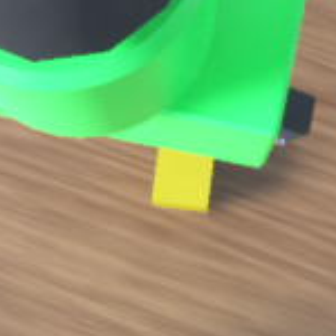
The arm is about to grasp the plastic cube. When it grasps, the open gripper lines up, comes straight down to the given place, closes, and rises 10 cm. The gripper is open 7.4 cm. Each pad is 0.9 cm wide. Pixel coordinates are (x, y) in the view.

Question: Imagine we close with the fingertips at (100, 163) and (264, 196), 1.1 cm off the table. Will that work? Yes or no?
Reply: Yes
